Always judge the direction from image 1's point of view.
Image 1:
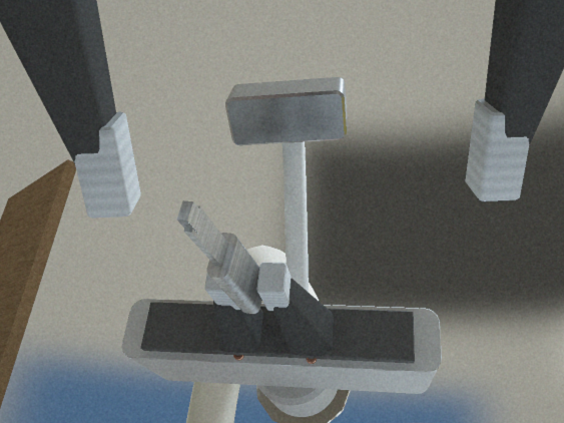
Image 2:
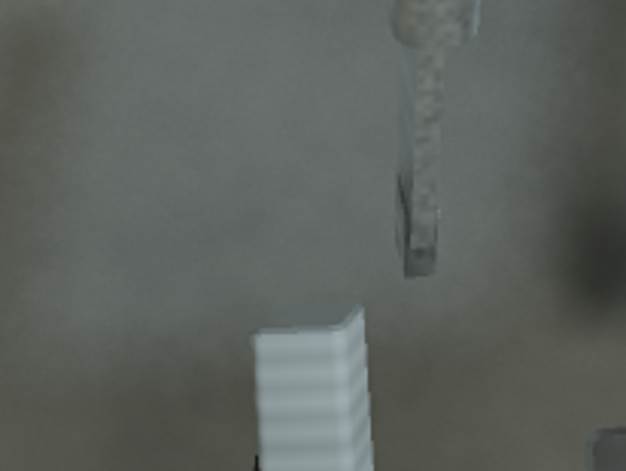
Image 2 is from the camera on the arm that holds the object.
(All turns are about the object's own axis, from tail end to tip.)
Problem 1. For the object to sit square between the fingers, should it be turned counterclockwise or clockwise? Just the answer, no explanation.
Counterclockwise
